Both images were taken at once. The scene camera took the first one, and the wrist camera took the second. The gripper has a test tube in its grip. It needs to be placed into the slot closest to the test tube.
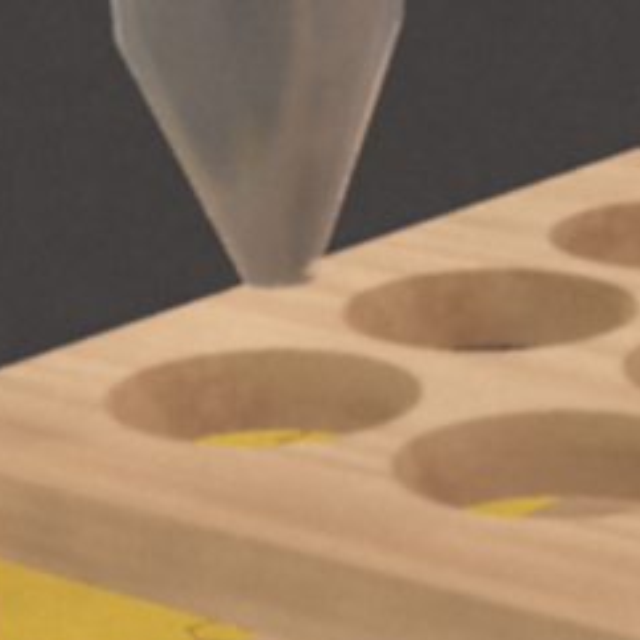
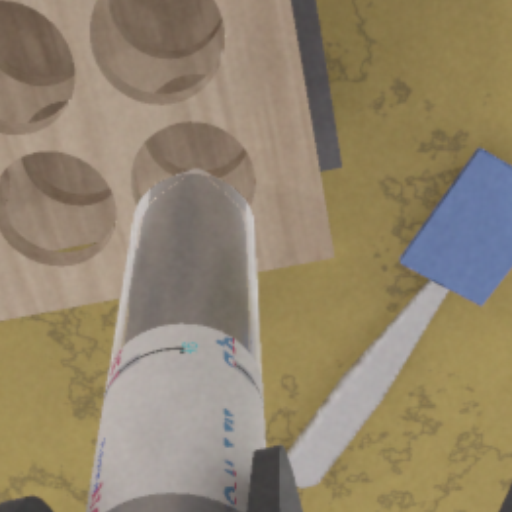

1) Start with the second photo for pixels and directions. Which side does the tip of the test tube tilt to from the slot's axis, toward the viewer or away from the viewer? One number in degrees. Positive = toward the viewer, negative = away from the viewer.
+4
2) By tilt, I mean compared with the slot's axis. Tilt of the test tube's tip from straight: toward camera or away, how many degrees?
Toward, 4°
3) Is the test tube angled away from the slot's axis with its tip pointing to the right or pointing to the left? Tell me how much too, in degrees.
1° left
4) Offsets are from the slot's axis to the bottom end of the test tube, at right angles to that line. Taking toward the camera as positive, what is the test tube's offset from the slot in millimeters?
4.1 mm
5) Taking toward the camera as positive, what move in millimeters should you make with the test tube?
-4.1 mm
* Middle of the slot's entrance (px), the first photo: (263, 394)
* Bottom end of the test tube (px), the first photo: (280, 280)
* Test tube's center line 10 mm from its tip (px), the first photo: (269, 143)
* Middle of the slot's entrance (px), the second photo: (193, 183)
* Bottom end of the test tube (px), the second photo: (196, 182)
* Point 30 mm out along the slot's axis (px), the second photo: (187, 251)
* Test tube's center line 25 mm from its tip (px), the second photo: (192, 250)
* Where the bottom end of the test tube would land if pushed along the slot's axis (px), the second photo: (198, 162)
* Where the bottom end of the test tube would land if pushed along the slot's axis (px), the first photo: (285, 409)
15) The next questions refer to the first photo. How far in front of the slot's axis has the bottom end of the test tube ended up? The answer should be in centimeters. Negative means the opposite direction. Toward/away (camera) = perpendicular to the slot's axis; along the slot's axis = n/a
+0.39
